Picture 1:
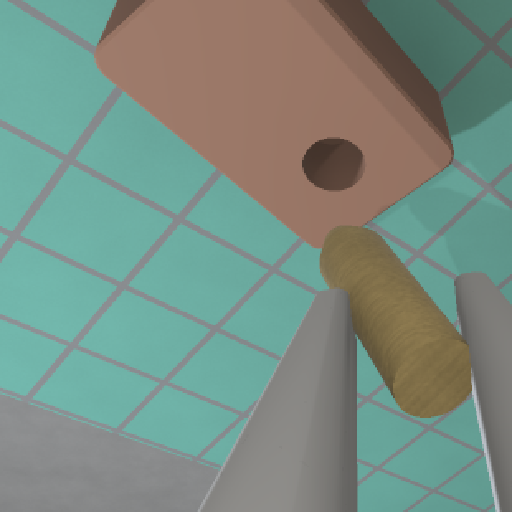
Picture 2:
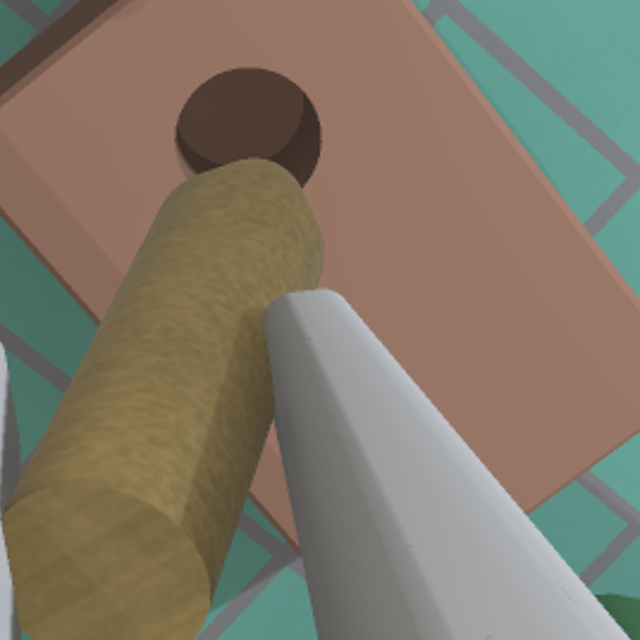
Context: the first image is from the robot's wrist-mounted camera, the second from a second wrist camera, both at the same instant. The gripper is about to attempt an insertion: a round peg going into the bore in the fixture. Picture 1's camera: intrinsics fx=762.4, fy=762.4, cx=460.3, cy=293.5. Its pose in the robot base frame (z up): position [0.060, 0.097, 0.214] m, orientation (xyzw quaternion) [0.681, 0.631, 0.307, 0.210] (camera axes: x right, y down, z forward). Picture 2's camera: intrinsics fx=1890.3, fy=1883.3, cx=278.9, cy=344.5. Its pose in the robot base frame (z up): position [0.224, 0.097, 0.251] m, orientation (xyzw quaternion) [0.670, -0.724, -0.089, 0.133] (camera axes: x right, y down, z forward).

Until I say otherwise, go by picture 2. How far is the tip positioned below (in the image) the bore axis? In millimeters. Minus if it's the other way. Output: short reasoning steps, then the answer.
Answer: Tip at (258, 200), bore at (248, 140)
Gap along the axis ≈ 33.6 mm
Pushed straight in, it lands at (240, 133)
Its miss has a component of 6.7 px toward the top of the picture
Scale that way ≈ 8.36 px/mm
Offset = 6.7 / 8.36 = 0.8 mm
So: -0.8

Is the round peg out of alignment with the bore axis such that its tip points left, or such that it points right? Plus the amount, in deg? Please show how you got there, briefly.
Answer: Tip at (258, 200)
50 mm back along its center line: (137, 485)
If it were straight, that would be at (299, 355)
The difference has a component of 161.5 px left
At about 13.02 px/mm, that's 161.5 / 13.02 = 12.4 mm
Its rear end leans asin(12.4 / 50) = 14° that way, so its tip points right
So: Right, 14°

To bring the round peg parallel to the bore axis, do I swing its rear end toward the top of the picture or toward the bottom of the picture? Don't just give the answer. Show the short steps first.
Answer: Tip at (258, 200)
50 mm back along its center line: (137, 485)
If it were straight, that would be at (299, 355)
The difference has a component of 138.0 px toward the bottom of the picture
At about 12.18 px/mm, that's 138.0 / 12.18 = 11.3 mm
Its rear end leans asin(11.3 / 50) = 13° that way, so its tip points toward the top of the picture
So: Up
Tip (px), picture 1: (342, 242)
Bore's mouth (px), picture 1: (334, 165)
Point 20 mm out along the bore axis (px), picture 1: (336, 207)
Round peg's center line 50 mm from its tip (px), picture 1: (413, 345)
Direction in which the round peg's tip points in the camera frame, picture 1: [-0.40, -0.45, 0.80]
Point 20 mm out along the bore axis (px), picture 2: (259, 178)
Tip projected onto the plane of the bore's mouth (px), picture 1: (337, 167)

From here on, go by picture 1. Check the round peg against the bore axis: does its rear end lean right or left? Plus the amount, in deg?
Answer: Right, 14°
